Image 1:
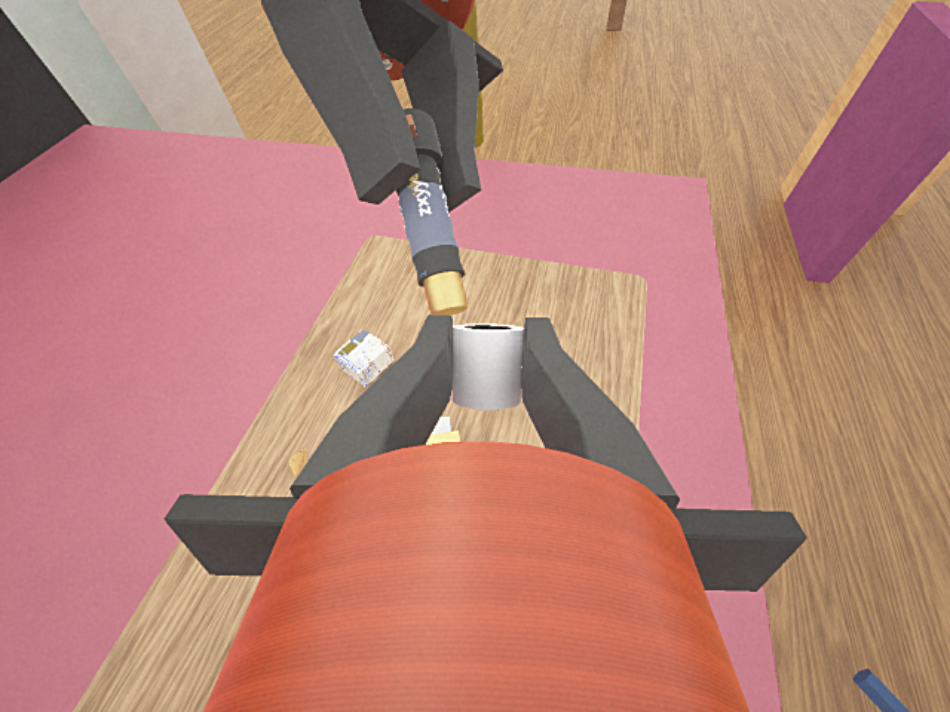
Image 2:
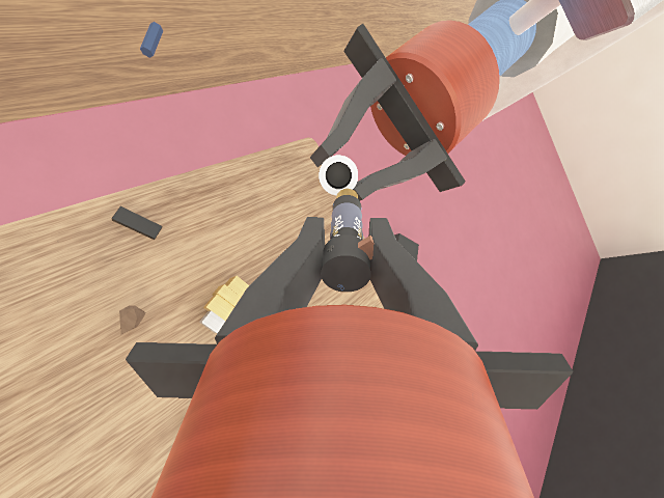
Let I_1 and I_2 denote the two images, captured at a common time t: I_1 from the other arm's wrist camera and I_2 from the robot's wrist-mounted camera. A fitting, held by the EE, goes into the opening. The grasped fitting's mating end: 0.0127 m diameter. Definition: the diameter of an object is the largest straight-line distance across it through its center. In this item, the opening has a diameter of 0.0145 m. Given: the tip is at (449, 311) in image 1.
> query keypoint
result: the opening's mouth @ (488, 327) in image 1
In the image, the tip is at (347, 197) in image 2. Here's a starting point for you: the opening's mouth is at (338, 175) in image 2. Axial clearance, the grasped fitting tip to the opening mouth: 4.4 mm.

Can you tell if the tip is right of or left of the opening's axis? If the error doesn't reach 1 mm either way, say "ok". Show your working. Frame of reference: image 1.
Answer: Tip at (449, 311), opening at (488, 327)
Gap along the axis ≈ 4.4 mm
Pushed straight in, it lands at (449, 325)
Its miss has a component of 38.5 px left
Scale that way ≈ 3.08 px/mm
Offset = 38.5 / 3.08 = 12.5 mm
Answer: left
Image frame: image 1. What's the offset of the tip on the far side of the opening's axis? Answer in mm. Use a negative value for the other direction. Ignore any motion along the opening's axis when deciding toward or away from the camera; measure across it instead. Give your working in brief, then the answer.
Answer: Tip at (449, 311), opening at (488, 327)
Gap along the axis ≈ 4.4 mm
Pushed straight in, it lands at (449, 325)
Its miss has a component of 1.3 px away from the camera
Scale that way ≈ 0.31 px/mm
Offset = 1.3 / 0.31 = 4.2 mm
Answer: 4.2
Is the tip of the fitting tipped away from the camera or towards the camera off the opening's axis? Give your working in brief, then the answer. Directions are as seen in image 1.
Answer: If it were straight, the fitting would be seen about 86° from end-on
It's seen about 102° from end-on
Its back end leans 102 - 86 = 16° away from the camera, so its tip points towards the camera
Answer: towards
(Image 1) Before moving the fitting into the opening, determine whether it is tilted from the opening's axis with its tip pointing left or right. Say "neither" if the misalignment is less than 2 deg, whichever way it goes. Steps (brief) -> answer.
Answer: Tip at (449, 311)
30 mm back along its center line: (428, 225)
If it were straight, that would be at (450, 216)
The difference has a component of 24.0 px left
At about 3.1 px/mm, that's 24.0 / 3.1 = 7.7 mm
Its back end leans asin(7.7 / 30) = 15° that way, so its tip points right
Answer: right
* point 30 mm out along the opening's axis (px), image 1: (490, 230)
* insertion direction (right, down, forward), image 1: [-0.02, 0.98, 0.18]
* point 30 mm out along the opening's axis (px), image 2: (338, 178)
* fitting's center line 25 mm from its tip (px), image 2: (346, 221)
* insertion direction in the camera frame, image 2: [0.00, -0.30, 0.95]
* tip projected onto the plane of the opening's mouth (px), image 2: (346, 197)
